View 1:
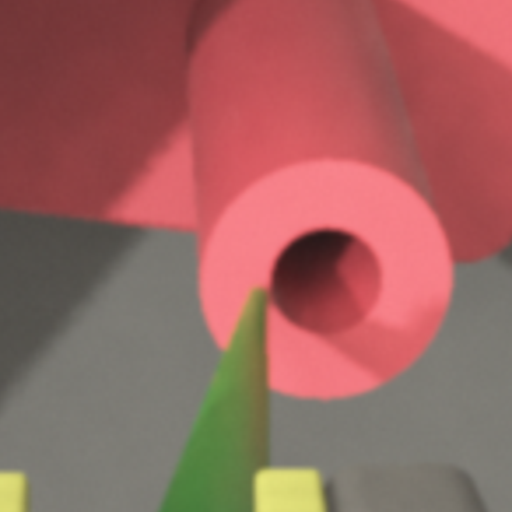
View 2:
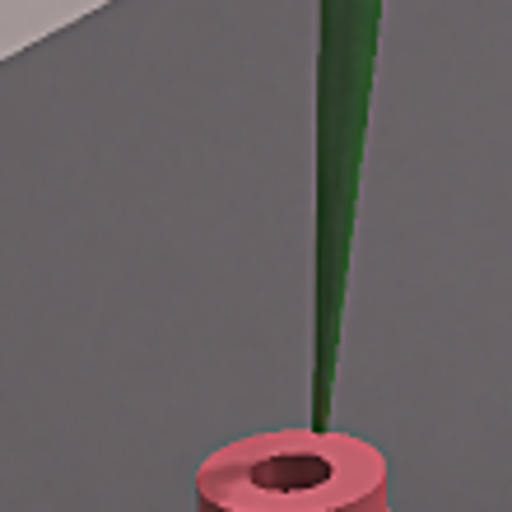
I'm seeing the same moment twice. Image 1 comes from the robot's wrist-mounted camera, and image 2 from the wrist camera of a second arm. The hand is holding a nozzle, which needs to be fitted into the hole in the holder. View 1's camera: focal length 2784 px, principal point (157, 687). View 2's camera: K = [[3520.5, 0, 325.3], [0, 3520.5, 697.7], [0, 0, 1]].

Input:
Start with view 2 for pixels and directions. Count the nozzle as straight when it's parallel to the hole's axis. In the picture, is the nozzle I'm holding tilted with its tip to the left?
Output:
Yes

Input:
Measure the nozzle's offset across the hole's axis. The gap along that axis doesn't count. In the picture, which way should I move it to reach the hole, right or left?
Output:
left

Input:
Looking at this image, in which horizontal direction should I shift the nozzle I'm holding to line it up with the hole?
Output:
To the left.

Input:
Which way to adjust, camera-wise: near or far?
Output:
Near.

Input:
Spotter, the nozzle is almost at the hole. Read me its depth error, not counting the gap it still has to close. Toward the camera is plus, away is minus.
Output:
-3.3 mm
